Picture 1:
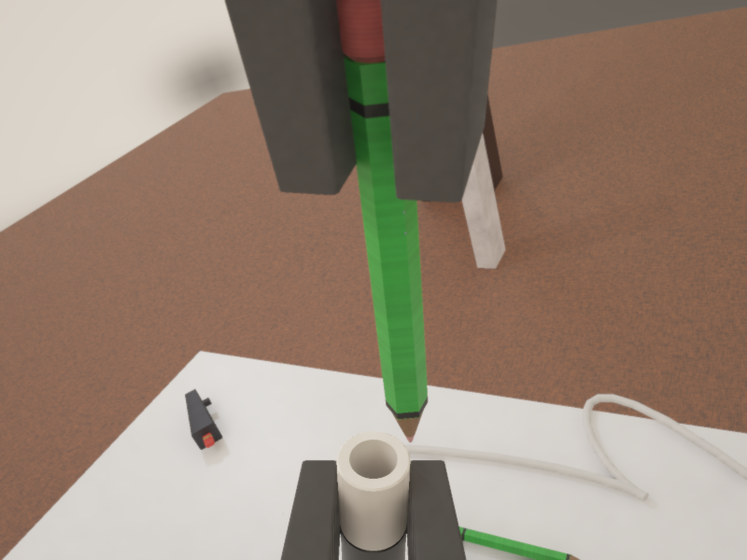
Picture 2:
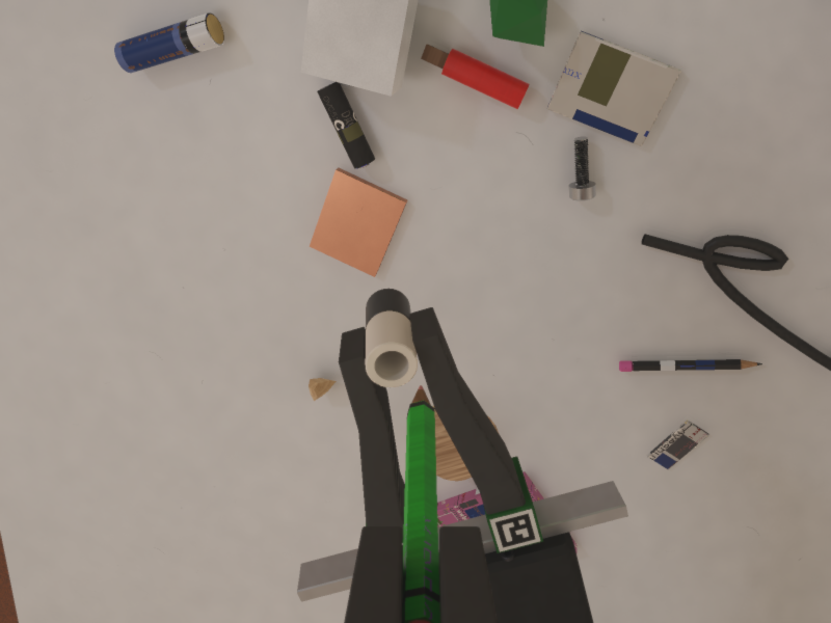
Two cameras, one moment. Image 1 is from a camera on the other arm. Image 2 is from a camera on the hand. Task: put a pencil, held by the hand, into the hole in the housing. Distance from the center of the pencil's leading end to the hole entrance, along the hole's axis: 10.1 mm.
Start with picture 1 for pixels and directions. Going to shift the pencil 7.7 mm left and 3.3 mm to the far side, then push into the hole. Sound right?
No. Tilt the pencil's tail end 5° right and 4° to the far side, pivoting on its leading end. Then make that move, and guide it straight in.
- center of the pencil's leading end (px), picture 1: (410, 440)
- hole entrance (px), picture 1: (373, 458)
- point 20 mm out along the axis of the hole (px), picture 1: (373, 393)
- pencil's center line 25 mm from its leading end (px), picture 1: (402, 354)
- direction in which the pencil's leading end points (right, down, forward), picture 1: [0.09, 0.78, 0.62]
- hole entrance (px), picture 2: (391, 365)
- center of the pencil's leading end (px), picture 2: (420, 386)
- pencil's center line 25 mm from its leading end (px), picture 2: (420, 444)
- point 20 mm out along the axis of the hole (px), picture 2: (393, 402)
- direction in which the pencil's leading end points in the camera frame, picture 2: [0.01, -0.51, 0.86]
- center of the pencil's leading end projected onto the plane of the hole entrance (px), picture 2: (418, 369)
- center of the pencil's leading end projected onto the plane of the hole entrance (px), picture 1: (408, 472)
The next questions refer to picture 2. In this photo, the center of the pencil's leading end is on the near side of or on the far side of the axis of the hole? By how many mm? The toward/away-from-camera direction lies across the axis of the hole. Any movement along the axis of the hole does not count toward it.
far side, 2.1 mm
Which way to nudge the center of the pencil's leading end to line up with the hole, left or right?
left
